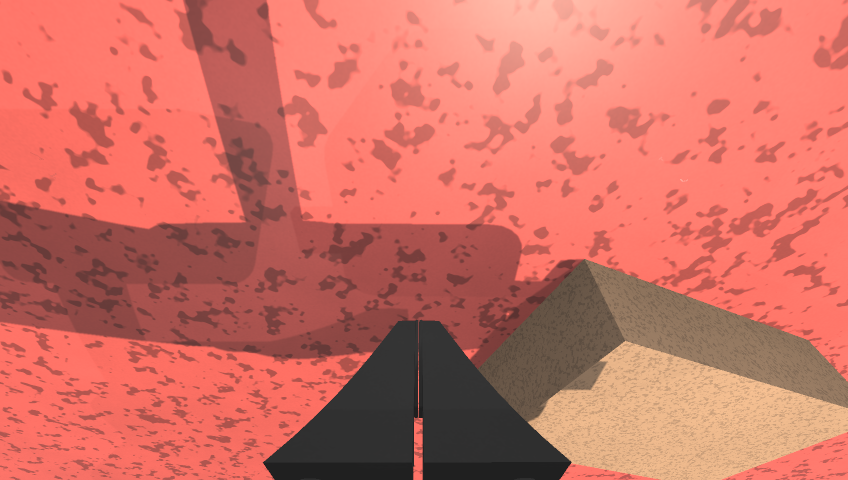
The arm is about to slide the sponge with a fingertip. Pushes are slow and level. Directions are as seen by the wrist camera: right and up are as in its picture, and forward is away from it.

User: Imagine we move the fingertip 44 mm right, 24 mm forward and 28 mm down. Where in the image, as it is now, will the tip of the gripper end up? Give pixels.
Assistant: (543, 388)

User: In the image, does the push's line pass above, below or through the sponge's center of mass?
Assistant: Below it

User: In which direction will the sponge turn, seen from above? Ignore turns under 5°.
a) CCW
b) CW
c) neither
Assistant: a
